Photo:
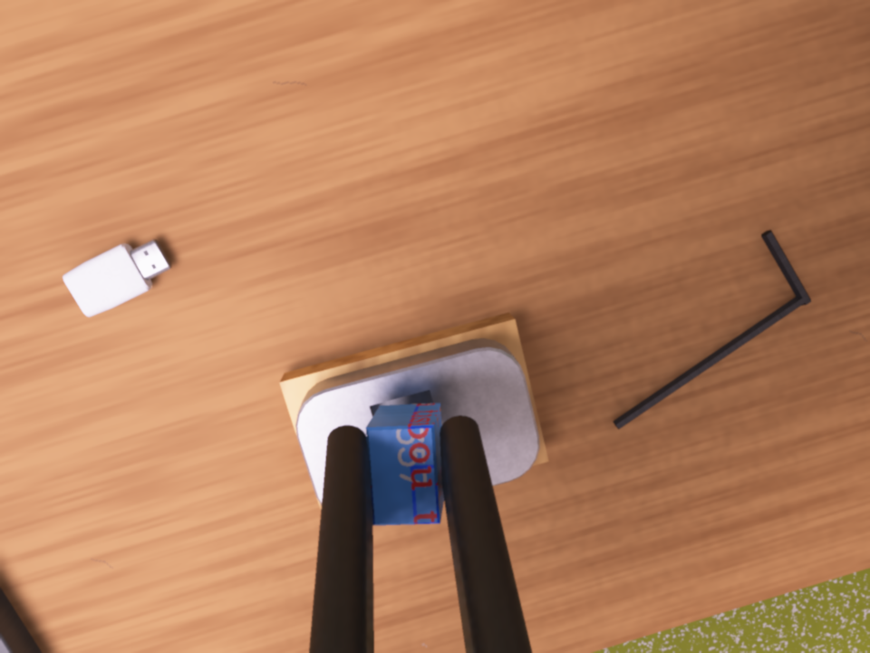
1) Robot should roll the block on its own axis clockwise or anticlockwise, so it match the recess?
anticlockwise

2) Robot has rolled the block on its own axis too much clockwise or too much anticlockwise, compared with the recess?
clockwise

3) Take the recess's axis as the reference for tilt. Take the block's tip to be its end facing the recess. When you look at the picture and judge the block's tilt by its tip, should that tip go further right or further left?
The tip should go further left.

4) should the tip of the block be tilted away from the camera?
no

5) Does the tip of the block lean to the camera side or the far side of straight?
It leans to the far side, by 7°.

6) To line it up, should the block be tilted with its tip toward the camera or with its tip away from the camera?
Tilt it 7° with its tip toward the camera.
